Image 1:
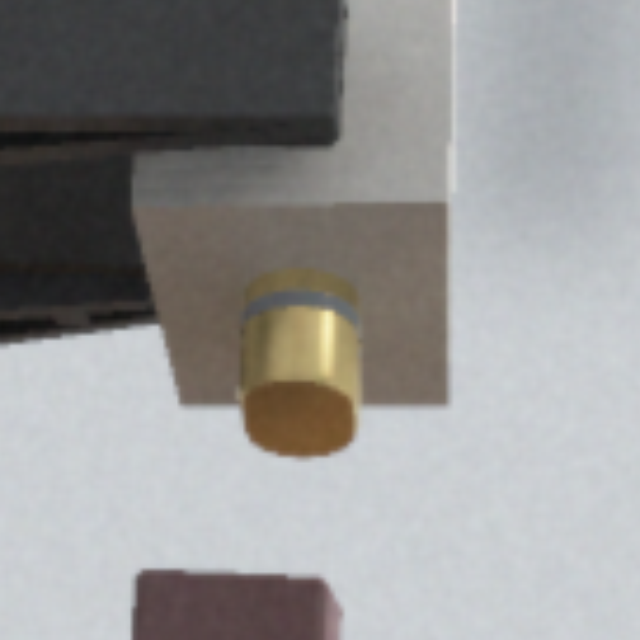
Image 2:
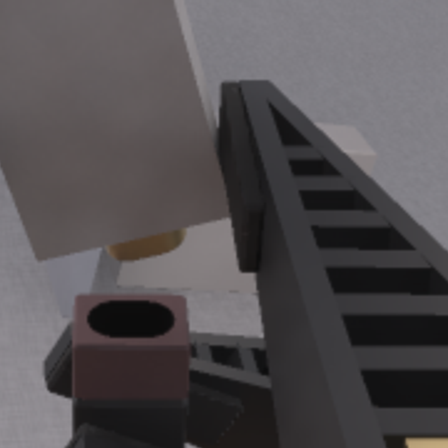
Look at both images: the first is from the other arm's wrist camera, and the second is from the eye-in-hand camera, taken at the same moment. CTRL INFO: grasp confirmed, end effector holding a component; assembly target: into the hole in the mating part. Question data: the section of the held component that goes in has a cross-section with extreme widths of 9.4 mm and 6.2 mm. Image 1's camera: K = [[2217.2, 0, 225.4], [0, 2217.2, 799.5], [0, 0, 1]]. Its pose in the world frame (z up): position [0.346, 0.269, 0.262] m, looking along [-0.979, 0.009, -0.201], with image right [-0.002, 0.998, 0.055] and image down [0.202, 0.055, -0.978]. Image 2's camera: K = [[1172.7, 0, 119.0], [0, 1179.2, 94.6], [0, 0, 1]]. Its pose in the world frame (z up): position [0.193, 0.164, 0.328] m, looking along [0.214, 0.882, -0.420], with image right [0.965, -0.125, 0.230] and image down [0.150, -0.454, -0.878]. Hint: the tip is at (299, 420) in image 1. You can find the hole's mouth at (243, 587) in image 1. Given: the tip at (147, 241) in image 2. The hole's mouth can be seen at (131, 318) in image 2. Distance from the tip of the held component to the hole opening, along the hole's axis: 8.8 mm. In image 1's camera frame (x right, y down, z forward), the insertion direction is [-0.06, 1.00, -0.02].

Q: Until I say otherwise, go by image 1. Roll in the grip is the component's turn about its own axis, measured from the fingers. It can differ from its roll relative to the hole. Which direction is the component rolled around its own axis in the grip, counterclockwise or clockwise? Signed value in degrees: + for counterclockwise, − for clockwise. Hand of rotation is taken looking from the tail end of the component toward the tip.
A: 0
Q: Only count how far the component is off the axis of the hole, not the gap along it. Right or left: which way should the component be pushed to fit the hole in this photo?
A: It should be pushed to the left.
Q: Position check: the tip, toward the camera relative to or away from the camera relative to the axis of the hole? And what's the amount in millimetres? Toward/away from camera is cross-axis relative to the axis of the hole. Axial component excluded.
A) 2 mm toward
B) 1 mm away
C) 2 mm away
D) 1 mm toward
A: A
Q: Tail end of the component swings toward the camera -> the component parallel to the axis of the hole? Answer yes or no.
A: Yes
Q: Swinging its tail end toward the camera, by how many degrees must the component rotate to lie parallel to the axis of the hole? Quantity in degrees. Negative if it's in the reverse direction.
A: 16
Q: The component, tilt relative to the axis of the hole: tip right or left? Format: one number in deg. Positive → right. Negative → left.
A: 1
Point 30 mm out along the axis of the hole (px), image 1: (277, 35)
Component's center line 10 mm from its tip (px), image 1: (305, 254)
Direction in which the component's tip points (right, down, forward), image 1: [-0.04, 0.95, -0.30]
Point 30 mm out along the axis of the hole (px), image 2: (135, 82)
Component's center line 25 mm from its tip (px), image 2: (85, 51)
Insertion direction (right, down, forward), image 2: [-0.01, 0.89, 0.45]
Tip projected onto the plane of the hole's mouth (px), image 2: (145, 305)
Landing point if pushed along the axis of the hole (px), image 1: (289, 585)
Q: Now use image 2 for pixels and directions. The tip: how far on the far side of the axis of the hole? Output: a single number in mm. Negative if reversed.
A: 3
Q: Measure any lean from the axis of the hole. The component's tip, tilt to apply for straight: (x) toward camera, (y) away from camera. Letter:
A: x
